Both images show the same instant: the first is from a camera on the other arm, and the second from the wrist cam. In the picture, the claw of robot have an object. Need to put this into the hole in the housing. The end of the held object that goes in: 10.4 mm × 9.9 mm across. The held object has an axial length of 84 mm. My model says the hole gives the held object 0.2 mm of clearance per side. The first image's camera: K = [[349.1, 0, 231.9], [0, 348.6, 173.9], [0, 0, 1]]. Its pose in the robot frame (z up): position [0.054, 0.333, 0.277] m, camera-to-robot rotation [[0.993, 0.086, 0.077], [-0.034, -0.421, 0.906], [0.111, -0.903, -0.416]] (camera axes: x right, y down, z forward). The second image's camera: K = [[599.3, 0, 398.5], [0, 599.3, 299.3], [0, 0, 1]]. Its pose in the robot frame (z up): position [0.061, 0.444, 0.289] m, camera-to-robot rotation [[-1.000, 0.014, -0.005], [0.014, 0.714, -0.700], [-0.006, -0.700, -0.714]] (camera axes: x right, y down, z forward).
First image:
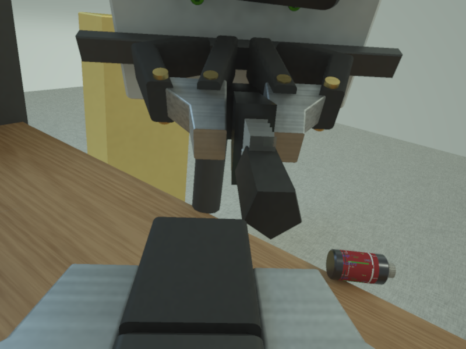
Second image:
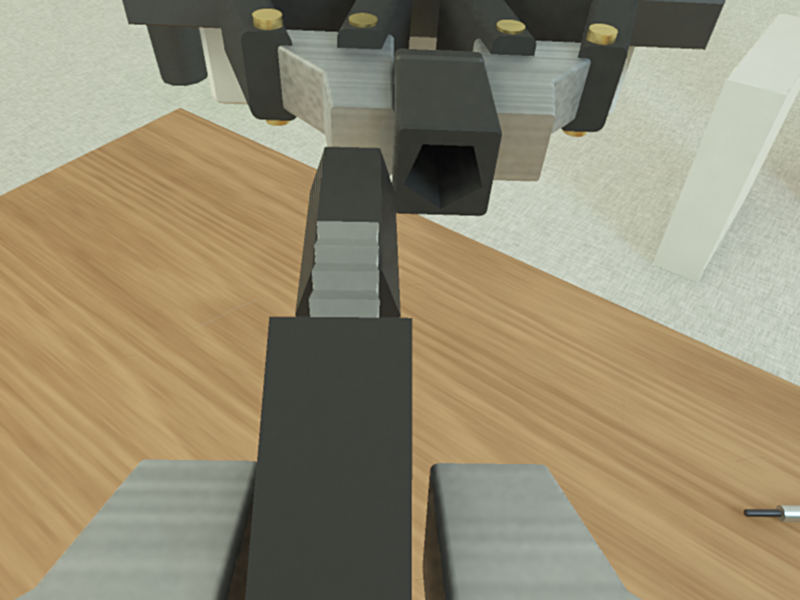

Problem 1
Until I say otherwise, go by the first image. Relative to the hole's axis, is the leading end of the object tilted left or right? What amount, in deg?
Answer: 1° right
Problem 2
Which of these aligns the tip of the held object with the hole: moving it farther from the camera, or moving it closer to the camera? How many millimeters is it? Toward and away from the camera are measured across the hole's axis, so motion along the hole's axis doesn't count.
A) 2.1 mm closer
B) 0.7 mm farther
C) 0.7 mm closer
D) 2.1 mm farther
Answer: D
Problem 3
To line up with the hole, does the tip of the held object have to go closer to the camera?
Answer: no
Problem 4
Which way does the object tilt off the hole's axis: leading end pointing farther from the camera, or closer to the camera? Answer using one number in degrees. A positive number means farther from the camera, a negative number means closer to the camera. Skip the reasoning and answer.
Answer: 0
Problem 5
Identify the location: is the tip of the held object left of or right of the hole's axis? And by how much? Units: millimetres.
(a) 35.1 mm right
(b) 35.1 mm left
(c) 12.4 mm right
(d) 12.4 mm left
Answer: c
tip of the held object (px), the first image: (273, 214)
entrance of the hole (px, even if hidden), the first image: (199, 256)
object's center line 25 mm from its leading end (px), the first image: (256, 158)
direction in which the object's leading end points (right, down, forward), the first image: [0.05, 0.42, -0.91]
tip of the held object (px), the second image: (352, 177)
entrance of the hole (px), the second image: (444, 174)
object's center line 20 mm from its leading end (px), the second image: (348, 296)
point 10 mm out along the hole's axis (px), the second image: (450, 221)
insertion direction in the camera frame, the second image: [-0.01, -0.72, 0.70]
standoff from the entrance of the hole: 6.8 mm
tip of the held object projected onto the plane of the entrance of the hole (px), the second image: (355, 147)
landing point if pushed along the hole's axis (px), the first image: (280, 237)
